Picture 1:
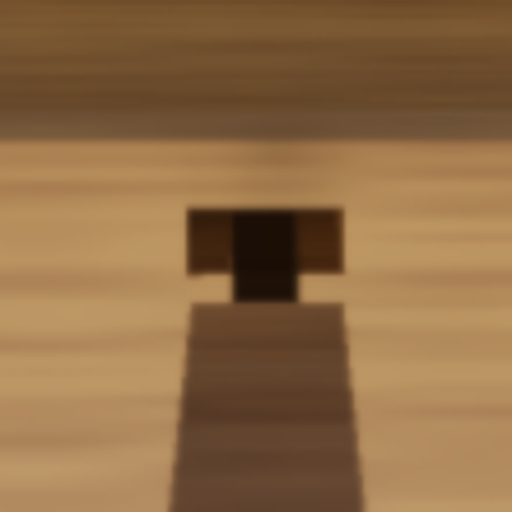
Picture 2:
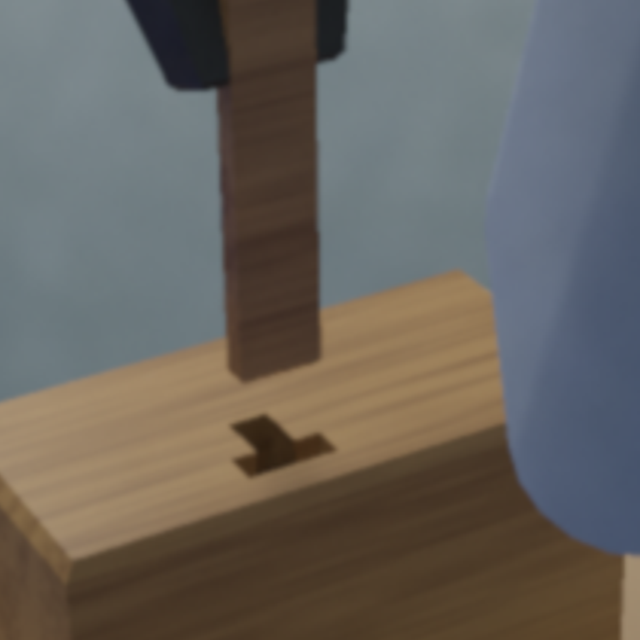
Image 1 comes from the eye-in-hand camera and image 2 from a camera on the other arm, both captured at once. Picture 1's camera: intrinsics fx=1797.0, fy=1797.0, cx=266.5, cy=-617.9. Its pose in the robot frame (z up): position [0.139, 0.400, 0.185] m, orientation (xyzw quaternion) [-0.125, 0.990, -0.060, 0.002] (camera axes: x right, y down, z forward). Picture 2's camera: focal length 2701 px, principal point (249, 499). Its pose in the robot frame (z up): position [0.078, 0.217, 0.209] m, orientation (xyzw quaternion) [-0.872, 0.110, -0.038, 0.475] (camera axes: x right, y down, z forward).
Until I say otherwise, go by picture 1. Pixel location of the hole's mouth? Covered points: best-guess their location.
(265, 291)
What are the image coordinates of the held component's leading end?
(267, 378)
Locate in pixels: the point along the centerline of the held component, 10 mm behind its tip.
(267, 460)
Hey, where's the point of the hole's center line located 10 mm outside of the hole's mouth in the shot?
(267, 357)
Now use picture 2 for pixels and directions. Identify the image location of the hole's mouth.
(270, 441)
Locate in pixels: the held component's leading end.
(260, 356)
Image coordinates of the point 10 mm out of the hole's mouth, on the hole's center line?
(267, 354)
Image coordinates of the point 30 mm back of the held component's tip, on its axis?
(251, 75)
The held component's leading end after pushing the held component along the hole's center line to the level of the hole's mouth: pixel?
(263, 434)
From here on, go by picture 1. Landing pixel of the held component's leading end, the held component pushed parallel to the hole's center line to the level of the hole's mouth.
(265, 316)
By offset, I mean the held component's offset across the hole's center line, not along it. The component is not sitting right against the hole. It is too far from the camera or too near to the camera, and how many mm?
Too far from the camera, by 1.5 mm.
